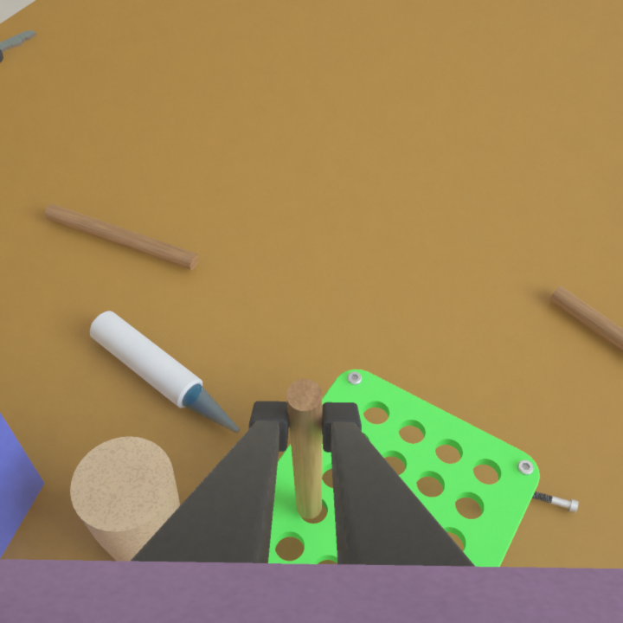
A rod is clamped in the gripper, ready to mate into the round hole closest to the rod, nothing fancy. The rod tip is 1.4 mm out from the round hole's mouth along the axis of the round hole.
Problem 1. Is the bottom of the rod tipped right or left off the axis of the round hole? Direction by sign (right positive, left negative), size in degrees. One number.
1
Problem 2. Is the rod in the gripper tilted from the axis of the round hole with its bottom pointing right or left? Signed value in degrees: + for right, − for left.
1
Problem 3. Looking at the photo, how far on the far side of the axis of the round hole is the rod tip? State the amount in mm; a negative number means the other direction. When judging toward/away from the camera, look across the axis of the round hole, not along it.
0
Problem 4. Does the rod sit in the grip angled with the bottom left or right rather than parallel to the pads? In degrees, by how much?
1 degree right
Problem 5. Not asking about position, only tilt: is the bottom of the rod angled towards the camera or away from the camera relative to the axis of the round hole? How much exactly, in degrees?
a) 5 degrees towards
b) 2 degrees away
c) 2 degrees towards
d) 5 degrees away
d
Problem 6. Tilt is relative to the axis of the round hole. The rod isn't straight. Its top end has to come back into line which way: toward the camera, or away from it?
away
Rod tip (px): (309, 506)
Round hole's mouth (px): (313, 509)
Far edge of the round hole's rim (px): (313, 495)
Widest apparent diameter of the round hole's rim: 29 px
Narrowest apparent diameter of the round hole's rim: 28 px
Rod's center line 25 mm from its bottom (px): (307, 476)
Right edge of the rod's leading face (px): (322, 506)
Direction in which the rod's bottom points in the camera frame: [0.01, 0.54, 0.84]
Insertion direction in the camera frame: [-0.01, 0.61, 0.79]
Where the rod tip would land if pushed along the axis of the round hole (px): (309, 508)
